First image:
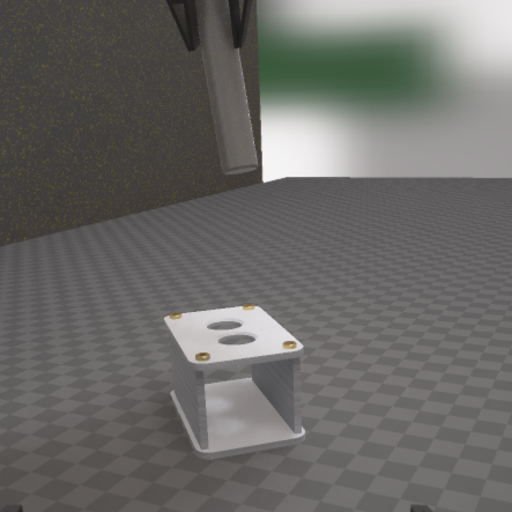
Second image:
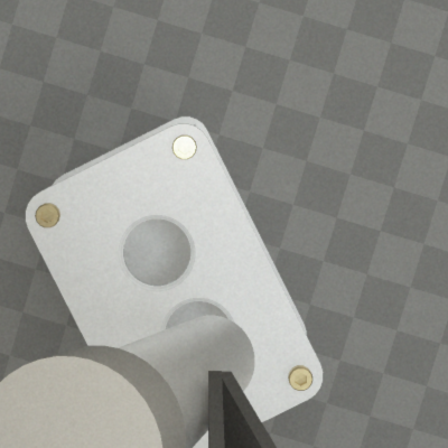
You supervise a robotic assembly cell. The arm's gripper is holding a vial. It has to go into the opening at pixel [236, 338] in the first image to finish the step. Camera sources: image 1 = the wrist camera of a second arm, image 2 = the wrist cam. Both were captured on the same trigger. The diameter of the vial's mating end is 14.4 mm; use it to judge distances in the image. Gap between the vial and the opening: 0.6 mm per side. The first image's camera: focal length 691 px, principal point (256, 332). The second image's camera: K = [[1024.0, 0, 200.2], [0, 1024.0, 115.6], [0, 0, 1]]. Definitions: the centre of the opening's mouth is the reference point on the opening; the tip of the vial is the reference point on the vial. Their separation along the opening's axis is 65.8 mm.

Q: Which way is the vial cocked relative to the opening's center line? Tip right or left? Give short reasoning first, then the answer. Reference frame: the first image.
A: Tip at (240, 171)
50 mm back along its center line: (218, 42)
If it were straight, that would be at (234, 35)
The difference has a component of 15.9 px left
At about 2.61 px/mm, that's 15.9 / 2.61 = 6.1 mm
Its rear end leans asin(6.1 / 50) = 7° that way, so its tip points right
Answer: Right
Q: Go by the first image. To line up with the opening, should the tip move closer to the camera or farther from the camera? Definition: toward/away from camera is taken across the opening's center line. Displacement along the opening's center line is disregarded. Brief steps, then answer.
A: The first image: tip at (240, 171), opening at (236, 338)
The second image: tip at (212, 359), opening at (198, 335)
Let g be the gap along the axis, d the offset away from the first image's camera, and s the offset to the right in the first image
s ≈ 5.1 mm
In the first image it looks 66.4 mm out along the axis: 0.95 g + 0.31 d = 66.4
In the second image it looks 3.8 mm out along the axis: 0.25 g - 0.94 d - 0.21 s = 3.8
Solving: g = 65.9 mm, d = 12.3 mm
Answer: Closer
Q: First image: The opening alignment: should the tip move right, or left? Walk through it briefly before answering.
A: Tip at (240, 171), opening at (236, 338)
Gap along the axis ≈ 65.8 mm
Pushed straight in, it lands at (248, 328)
Its miss has a component of 12.2 px right
Scale that way ≈ 2.38 px/mm
Offset = 12.2 / 2.38 = 5.1 mm
Answer: Left
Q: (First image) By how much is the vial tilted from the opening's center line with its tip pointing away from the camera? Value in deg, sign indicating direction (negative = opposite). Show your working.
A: If it were straight, the vial would be seen about 85° from end-on
It's seen about 97° from end-on
Its rear end leans 97 - 85 = 12° farther from the camera, so its tip points closer to the camera
Answer: -12
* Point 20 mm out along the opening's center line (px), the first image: (234, 290)
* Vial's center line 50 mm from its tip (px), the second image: (147, 403)
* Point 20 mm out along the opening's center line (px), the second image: (198, 360)
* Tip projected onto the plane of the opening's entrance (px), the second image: (208, 278)
